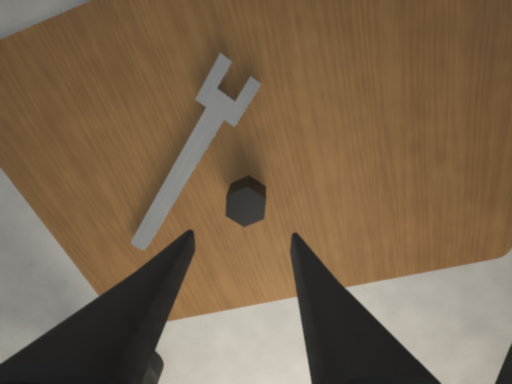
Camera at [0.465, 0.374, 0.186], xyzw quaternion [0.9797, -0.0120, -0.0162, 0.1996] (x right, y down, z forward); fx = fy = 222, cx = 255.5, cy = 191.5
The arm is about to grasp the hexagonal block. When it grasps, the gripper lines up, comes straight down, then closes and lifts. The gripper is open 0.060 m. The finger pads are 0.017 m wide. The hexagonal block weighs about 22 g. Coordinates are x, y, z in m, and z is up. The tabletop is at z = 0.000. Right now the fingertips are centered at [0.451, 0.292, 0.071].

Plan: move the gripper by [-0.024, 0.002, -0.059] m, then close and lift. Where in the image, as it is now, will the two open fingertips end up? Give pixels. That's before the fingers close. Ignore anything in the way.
[186, 198] and [255, 200]

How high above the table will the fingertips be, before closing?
0.013 m

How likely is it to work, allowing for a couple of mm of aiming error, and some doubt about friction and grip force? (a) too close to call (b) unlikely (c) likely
b
